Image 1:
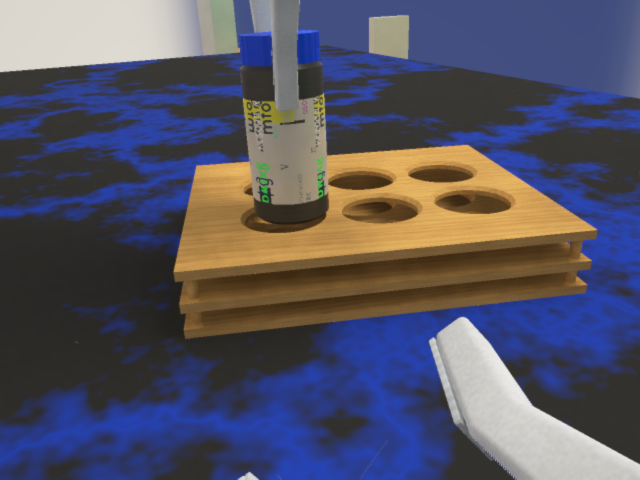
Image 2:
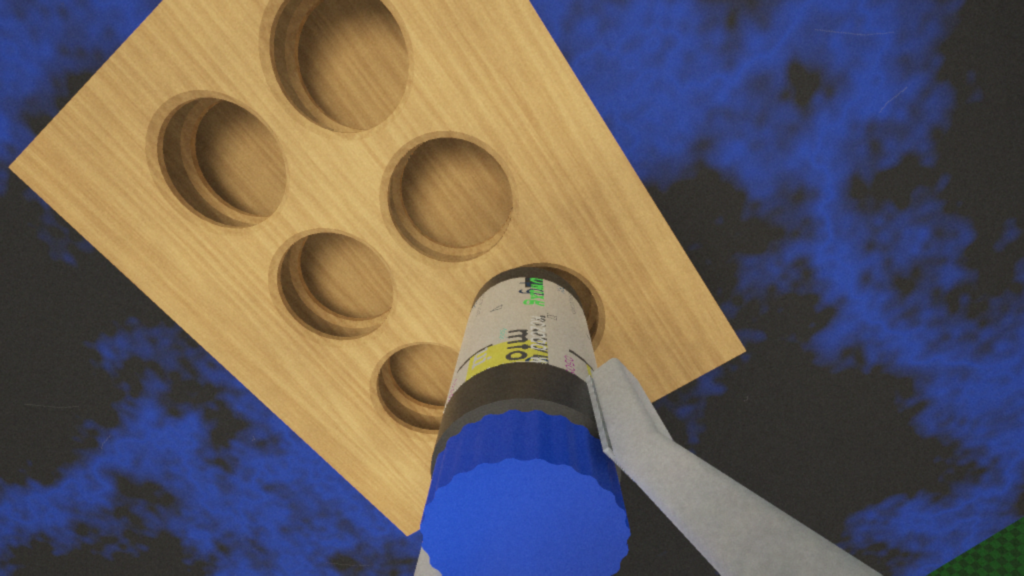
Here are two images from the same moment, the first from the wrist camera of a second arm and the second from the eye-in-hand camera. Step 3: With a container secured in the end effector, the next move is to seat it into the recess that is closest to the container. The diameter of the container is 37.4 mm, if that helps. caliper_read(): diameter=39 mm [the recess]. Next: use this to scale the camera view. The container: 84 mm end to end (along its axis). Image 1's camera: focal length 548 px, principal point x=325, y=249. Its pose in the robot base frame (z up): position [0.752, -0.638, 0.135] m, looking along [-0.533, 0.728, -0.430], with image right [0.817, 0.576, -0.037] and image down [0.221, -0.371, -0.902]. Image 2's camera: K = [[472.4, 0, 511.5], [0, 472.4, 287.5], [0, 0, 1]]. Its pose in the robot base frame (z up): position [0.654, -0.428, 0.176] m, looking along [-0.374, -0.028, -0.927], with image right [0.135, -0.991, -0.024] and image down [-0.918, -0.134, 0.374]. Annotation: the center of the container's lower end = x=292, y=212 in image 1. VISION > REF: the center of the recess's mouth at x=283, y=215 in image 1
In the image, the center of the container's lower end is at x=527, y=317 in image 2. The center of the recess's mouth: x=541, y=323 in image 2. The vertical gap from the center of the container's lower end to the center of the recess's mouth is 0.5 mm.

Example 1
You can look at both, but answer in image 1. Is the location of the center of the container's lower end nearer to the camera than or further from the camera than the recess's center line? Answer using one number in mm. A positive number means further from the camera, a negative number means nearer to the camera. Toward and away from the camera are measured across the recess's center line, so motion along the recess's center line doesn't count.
2.8

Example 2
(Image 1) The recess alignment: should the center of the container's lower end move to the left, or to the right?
Left

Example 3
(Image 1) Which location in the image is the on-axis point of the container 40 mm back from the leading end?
x=286, y=133

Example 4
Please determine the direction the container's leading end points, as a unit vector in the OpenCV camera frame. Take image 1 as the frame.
[0.05, 0.91, 0.41]

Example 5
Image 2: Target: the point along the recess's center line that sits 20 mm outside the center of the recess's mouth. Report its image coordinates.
x=543, y=352

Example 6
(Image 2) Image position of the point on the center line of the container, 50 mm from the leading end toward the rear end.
x=525, y=411

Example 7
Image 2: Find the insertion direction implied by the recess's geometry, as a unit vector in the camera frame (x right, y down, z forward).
[0.02, -0.37, 0.93]

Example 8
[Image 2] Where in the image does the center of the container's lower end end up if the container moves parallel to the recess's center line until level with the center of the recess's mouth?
x=527, y=316

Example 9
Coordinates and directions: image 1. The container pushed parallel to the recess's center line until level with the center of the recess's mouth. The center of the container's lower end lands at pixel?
x=292, y=213
